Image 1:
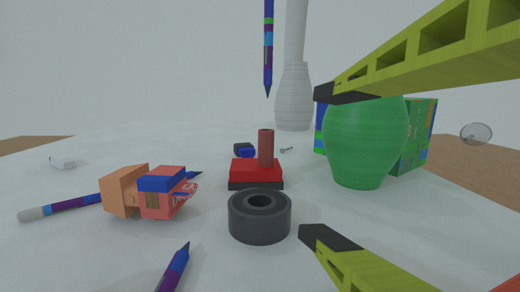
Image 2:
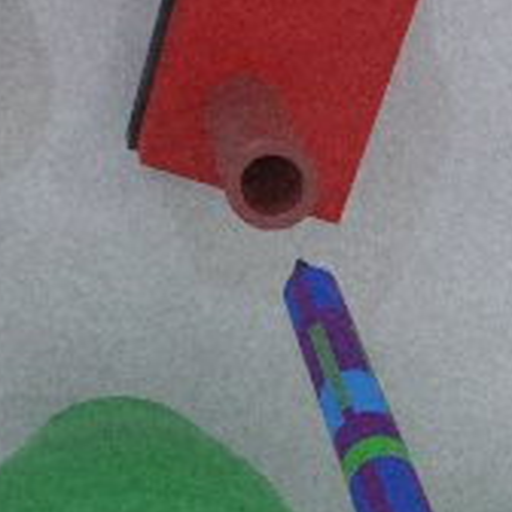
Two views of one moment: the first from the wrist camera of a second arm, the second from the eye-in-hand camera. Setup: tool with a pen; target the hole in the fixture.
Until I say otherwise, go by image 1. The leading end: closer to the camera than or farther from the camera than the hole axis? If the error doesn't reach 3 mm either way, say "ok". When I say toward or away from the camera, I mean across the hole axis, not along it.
ok
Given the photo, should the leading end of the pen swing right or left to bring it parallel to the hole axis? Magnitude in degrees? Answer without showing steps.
0°
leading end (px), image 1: (267, 98)
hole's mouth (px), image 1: (266, 129)
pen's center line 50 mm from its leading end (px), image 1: (268, 37)
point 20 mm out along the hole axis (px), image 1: (266, 107)
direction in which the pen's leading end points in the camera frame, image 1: [-0.01, 0.97, 0.25]
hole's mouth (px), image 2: (272, 186)
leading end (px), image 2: (299, 260)
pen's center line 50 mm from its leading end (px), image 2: (361, 426)
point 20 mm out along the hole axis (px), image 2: (290, 234)
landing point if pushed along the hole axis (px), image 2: (272, 191)
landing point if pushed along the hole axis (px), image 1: (267, 129)
